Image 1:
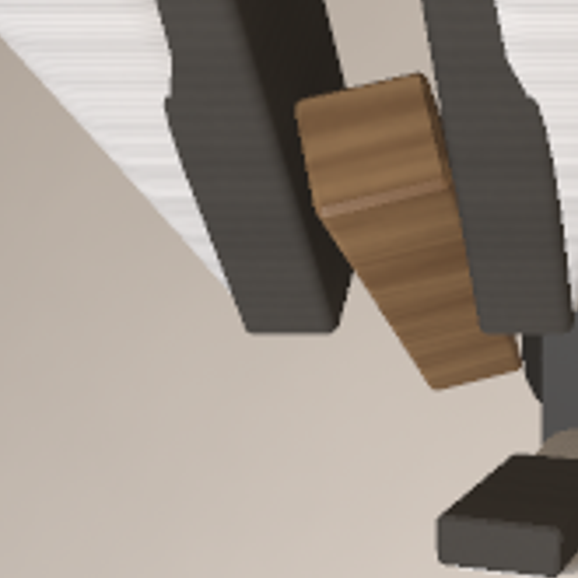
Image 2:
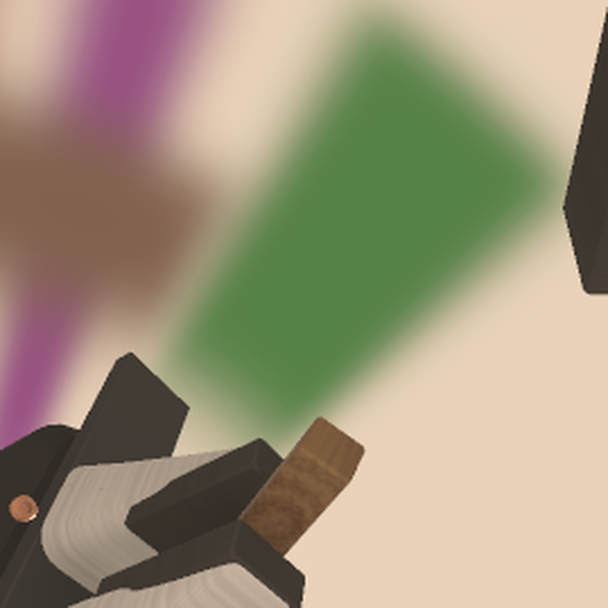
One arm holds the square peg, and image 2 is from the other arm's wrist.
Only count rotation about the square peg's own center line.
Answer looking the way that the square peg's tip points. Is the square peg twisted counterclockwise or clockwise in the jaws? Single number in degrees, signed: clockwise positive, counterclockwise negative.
-15
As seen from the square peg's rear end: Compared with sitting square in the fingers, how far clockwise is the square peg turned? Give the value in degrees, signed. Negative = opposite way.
-15
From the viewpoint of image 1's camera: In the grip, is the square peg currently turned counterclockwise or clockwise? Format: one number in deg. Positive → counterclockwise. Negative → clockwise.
15
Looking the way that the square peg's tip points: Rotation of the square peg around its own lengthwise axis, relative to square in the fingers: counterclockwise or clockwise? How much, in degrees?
counterclockwise, 15°
